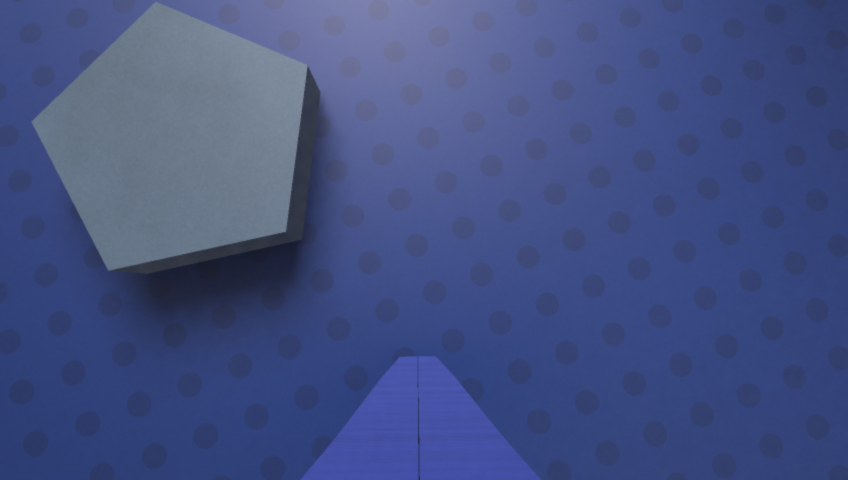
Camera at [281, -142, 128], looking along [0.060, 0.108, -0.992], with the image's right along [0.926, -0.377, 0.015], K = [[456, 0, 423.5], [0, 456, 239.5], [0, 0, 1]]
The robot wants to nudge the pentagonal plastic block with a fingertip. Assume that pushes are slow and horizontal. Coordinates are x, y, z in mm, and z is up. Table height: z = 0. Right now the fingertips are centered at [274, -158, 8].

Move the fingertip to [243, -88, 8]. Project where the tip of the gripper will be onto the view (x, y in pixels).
[212, 163]

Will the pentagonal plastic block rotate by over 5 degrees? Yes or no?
No
